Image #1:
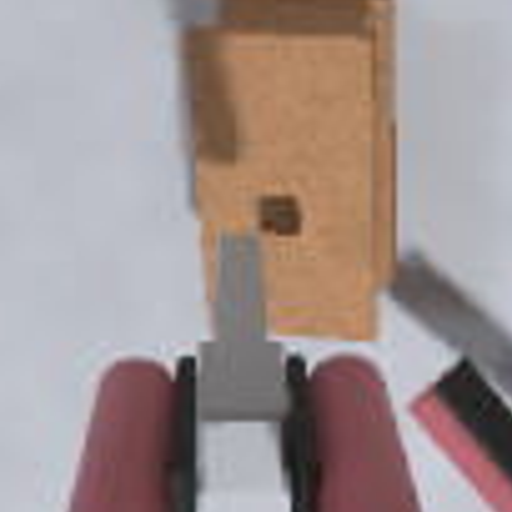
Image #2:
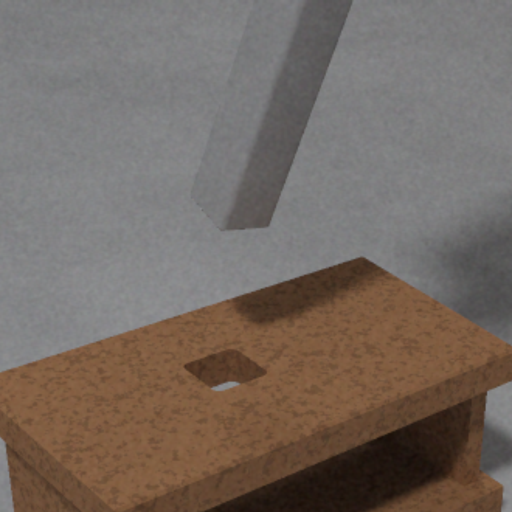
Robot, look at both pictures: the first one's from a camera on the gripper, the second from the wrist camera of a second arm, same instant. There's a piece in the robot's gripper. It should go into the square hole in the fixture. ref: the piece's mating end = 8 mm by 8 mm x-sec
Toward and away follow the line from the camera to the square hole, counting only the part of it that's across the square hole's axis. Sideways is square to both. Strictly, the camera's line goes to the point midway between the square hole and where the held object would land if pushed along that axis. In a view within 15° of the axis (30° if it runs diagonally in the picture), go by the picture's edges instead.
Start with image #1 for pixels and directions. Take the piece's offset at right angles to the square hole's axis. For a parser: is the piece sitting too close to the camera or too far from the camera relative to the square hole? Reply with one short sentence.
It is too close to the camera.

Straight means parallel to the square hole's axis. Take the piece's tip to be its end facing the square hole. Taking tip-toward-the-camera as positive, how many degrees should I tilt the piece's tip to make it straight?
17 degrees

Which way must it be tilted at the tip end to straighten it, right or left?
right

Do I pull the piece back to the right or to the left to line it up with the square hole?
right

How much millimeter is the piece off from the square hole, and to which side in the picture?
3.2 mm to the left

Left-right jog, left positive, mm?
-3.2 mm
